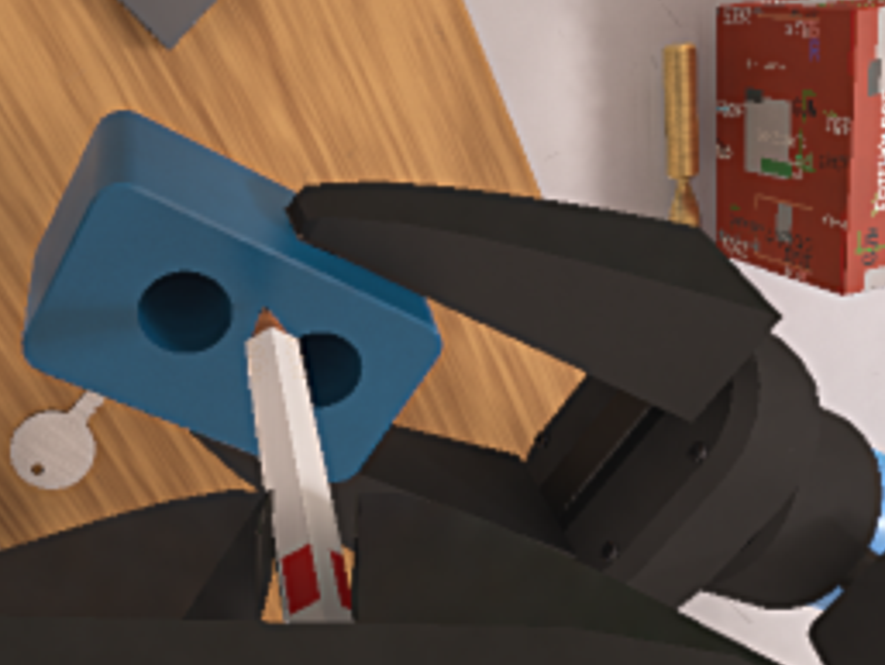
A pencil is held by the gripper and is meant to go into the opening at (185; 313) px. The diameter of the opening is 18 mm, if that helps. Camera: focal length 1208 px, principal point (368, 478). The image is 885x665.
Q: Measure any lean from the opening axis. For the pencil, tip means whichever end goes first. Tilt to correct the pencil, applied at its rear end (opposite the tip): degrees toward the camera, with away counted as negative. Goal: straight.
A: -2°

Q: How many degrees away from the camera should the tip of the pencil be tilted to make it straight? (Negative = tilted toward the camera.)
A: -2°

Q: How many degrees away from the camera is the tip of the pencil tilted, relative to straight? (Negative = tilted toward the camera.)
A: 2°

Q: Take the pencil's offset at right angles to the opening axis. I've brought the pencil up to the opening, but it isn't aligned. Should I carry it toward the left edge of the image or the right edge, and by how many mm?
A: The left edge, 14.9 mm

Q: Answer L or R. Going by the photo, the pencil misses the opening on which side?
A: R
